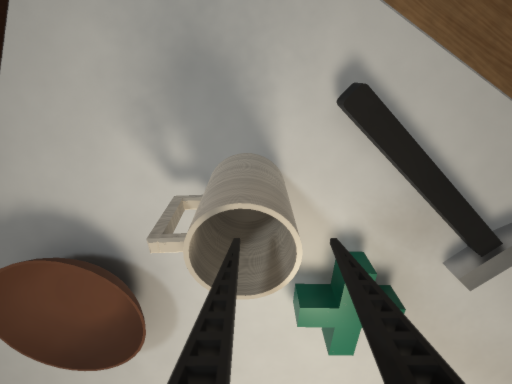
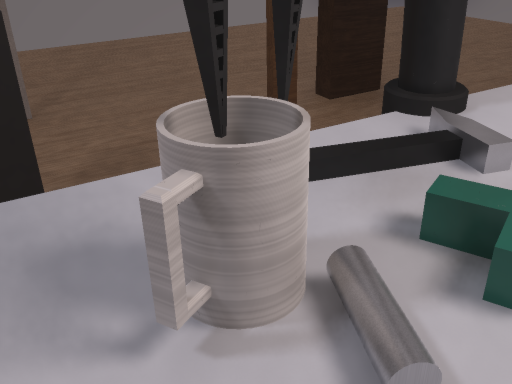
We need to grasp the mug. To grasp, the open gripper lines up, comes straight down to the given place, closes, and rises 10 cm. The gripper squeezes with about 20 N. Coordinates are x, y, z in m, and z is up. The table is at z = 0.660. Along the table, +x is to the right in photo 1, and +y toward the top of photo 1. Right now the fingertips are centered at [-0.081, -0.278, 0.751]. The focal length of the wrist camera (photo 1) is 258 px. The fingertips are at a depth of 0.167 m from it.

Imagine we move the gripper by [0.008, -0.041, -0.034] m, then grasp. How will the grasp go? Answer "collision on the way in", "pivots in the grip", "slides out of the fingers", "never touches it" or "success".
collision on the way in
